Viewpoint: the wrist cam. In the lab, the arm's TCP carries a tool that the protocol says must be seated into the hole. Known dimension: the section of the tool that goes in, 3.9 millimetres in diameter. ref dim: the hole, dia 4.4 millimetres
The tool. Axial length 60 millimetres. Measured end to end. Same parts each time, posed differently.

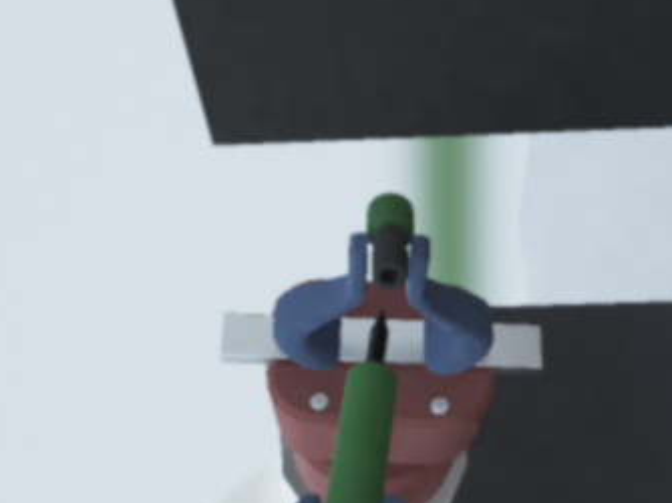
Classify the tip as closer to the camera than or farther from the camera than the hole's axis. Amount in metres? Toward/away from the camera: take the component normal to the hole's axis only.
farther, 0.0019 m
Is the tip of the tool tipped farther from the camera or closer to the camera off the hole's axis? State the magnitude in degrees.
farther, 0.2 deg

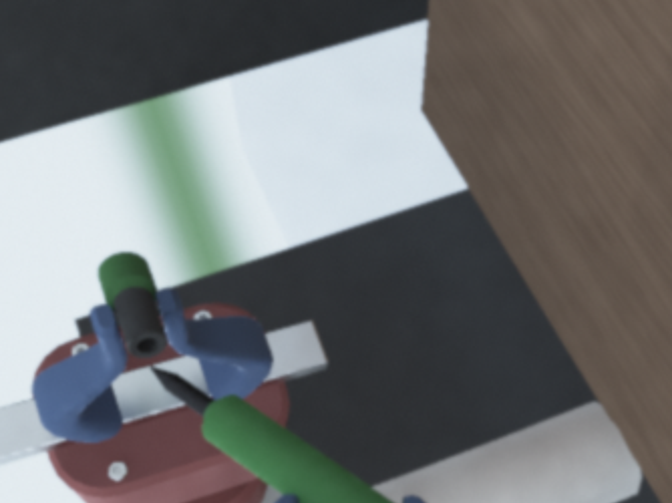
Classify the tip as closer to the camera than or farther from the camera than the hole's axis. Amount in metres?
closer, 0.0019 m
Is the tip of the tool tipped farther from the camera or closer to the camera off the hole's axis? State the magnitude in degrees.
farther, 2.0 deg

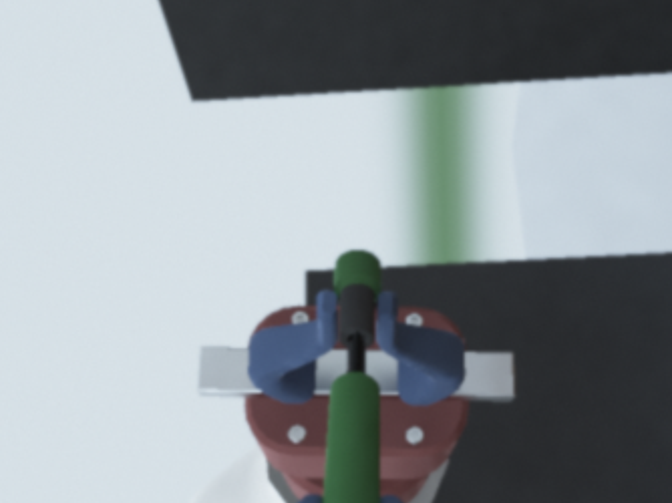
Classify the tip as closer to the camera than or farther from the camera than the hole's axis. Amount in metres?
closer, 0.0030 m
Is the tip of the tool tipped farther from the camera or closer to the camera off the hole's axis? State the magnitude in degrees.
farther, 12.2 deg

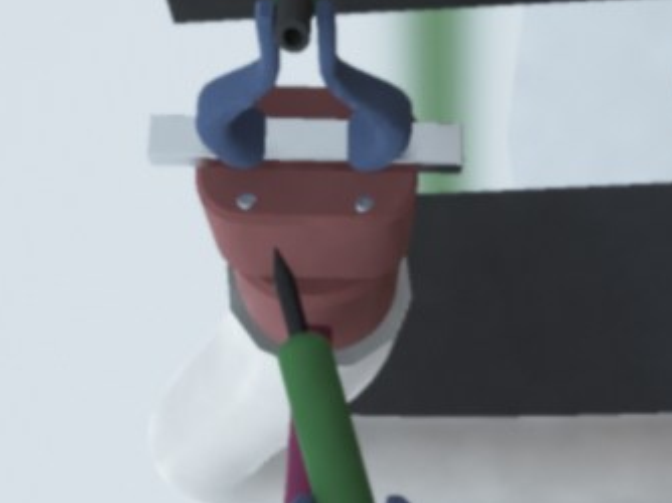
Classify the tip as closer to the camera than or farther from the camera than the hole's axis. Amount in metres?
farther, 0.0025 m
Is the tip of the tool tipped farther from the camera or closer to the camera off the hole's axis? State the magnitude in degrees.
closer, 22.0 deg

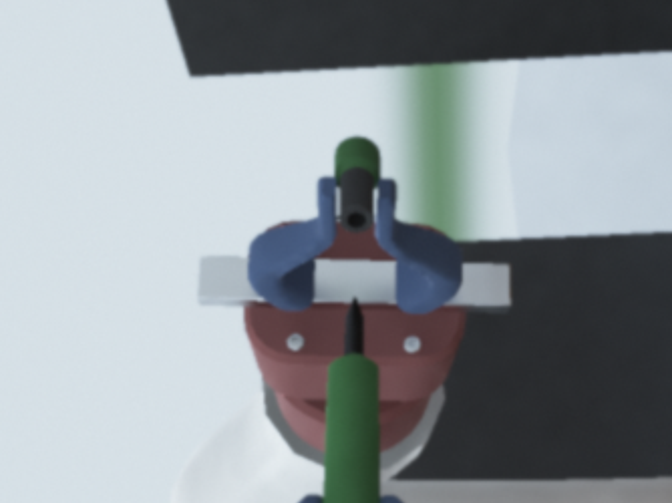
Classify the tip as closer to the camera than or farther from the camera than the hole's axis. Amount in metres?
0.0000 m
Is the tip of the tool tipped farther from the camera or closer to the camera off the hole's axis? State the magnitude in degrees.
0.0 deg

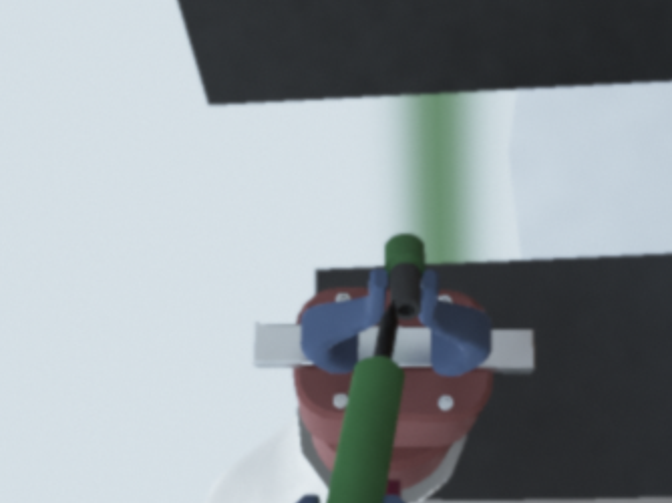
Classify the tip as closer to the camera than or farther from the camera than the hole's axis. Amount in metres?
closer, 0.0301 m
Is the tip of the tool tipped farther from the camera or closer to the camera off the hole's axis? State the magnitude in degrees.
farther, 0.9 deg

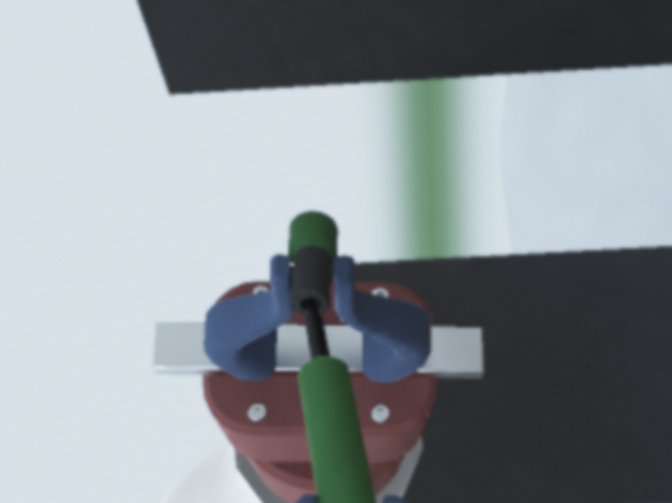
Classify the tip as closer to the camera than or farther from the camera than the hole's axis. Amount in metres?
closer, 0.0013 m
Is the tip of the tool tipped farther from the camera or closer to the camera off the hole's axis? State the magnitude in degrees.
farther, 1.3 deg
